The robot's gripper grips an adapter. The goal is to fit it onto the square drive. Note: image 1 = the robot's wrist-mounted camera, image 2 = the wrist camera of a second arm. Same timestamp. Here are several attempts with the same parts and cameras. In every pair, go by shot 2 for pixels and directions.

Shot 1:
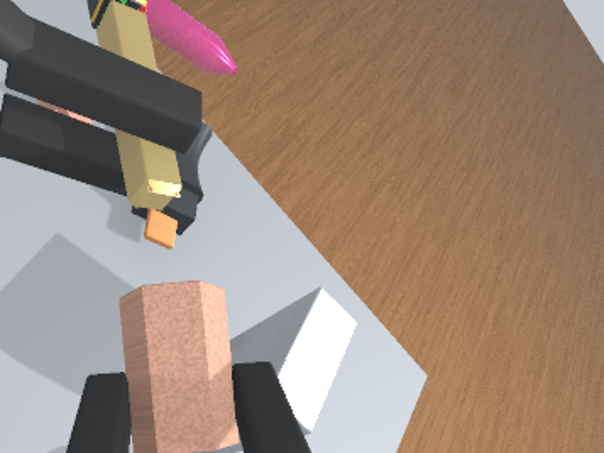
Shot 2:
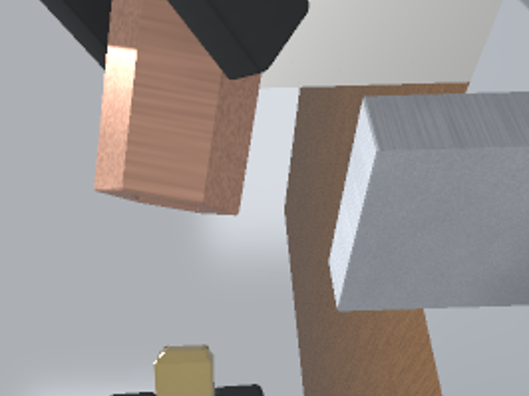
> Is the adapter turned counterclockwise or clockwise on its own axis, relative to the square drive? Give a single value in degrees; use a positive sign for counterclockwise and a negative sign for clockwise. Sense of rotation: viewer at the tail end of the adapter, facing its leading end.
3
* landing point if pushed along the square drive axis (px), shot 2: (174, 350)

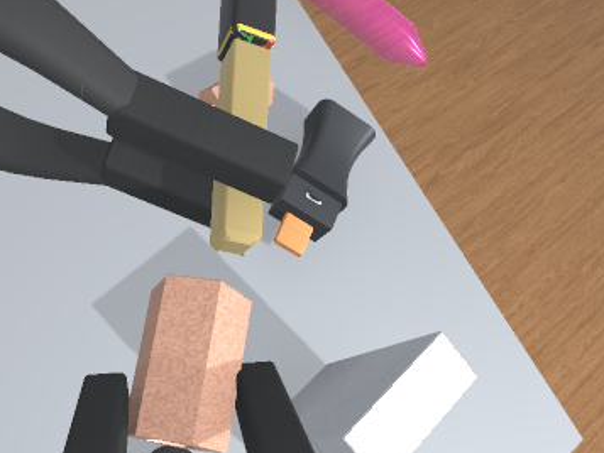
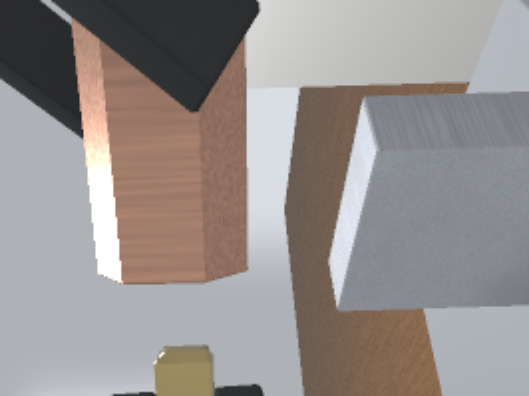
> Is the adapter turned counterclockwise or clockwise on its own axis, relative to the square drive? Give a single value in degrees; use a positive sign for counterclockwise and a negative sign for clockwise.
-2
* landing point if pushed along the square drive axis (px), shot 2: (176, 355)

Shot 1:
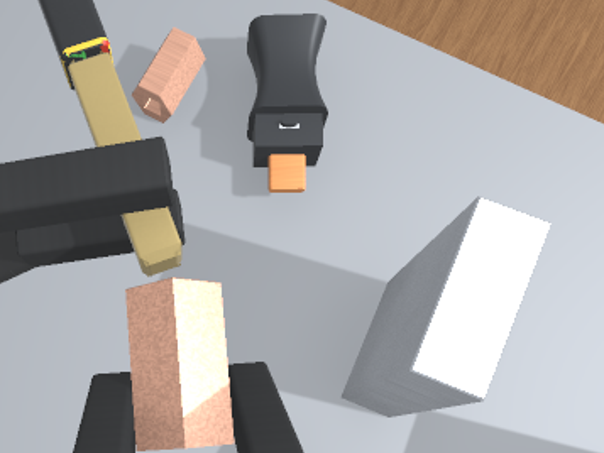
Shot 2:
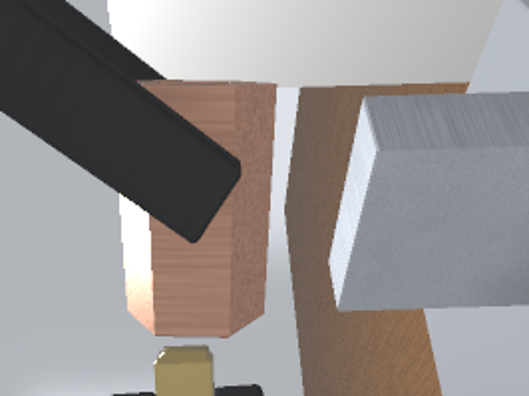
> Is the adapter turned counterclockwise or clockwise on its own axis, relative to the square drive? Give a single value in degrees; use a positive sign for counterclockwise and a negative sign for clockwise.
0
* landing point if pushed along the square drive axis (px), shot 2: (197, 347)

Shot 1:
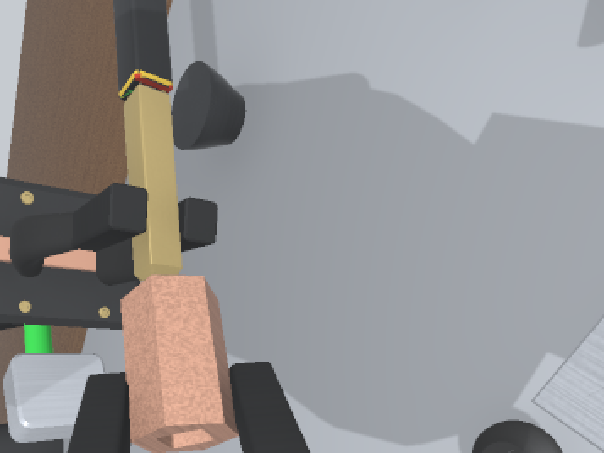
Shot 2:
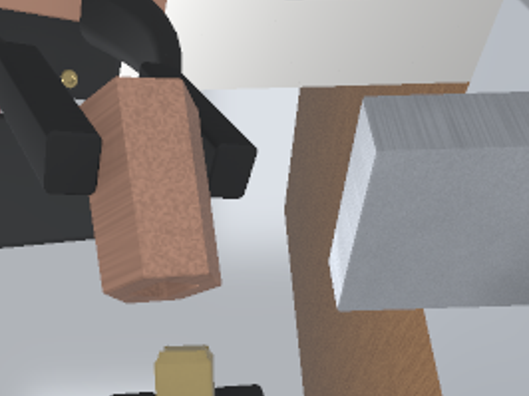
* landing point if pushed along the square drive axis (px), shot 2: (167, 339)

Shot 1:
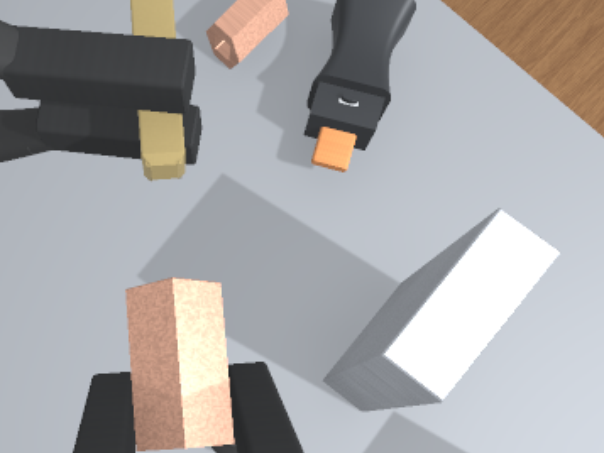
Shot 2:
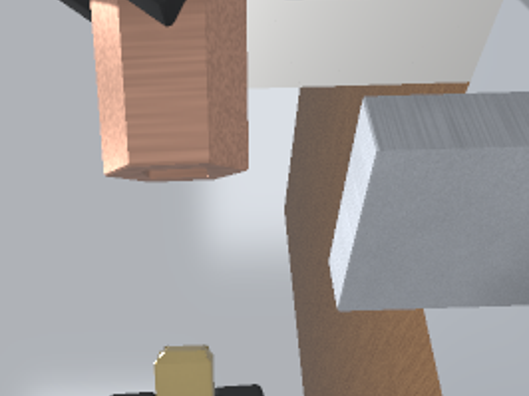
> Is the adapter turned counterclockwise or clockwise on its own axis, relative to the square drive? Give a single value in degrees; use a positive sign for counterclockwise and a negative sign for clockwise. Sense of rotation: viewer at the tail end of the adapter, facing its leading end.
0
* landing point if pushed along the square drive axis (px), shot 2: (184, 348)
